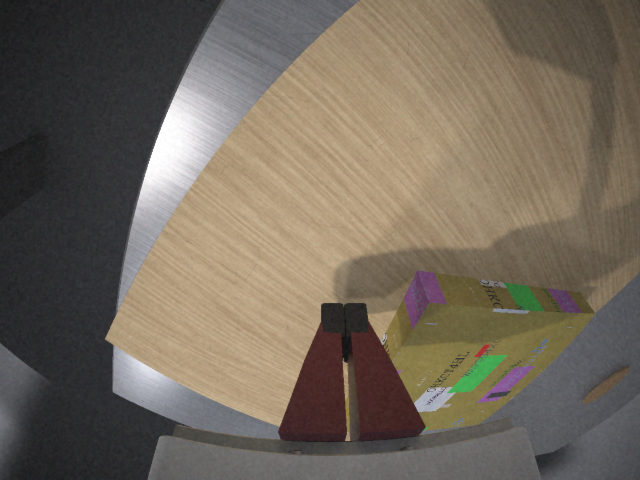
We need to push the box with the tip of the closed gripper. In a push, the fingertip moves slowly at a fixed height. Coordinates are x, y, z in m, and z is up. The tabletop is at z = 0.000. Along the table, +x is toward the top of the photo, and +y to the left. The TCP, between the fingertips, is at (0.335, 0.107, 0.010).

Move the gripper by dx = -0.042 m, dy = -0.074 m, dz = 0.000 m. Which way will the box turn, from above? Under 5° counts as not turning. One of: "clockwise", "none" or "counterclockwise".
clockwise

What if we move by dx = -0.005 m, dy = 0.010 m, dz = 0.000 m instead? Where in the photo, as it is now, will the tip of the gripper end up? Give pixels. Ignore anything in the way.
(321, 324)

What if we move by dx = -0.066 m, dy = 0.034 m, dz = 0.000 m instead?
(283, 382)

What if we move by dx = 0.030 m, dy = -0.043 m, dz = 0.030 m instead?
(472, 319)

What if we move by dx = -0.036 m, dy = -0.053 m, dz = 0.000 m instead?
(429, 354)
